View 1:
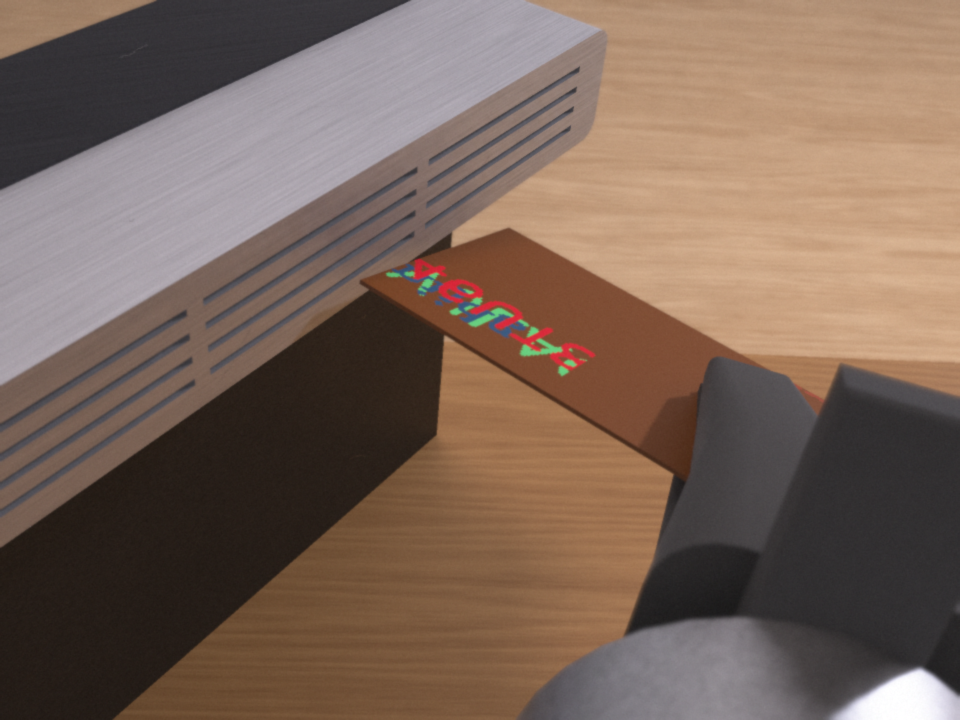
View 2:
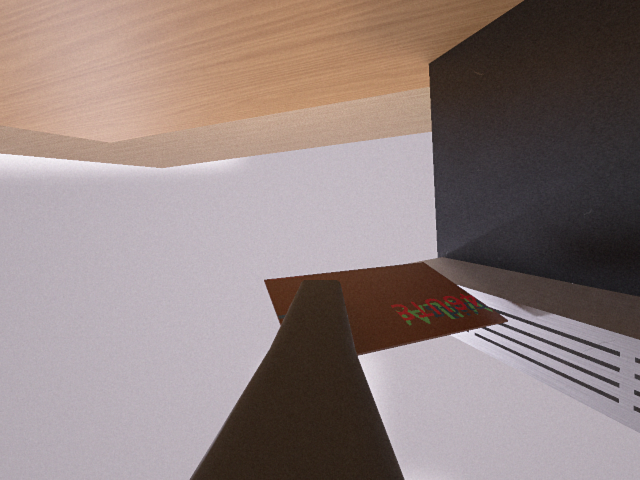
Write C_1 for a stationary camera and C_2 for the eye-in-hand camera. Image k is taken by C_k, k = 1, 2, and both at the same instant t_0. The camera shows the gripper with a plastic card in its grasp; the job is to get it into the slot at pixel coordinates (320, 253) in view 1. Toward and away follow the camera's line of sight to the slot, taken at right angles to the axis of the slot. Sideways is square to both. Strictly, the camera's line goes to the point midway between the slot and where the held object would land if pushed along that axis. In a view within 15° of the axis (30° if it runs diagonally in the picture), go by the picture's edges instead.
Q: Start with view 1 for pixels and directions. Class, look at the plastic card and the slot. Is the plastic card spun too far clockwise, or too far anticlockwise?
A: clockwise

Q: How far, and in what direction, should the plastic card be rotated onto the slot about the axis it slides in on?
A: 16 degrees counterclockwise

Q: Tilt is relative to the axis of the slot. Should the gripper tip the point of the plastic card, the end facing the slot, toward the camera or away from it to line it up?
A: Away from it

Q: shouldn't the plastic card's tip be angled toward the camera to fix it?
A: no

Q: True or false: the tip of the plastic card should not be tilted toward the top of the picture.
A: True

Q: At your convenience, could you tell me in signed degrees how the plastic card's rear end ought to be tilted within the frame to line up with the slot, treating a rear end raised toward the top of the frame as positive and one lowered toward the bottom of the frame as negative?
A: +3°

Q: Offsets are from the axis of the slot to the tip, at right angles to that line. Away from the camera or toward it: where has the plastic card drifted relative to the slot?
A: Away from it

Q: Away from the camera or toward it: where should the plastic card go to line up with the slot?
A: Toward it

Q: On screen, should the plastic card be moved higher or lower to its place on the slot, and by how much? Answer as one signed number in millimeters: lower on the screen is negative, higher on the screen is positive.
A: -10.6 mm
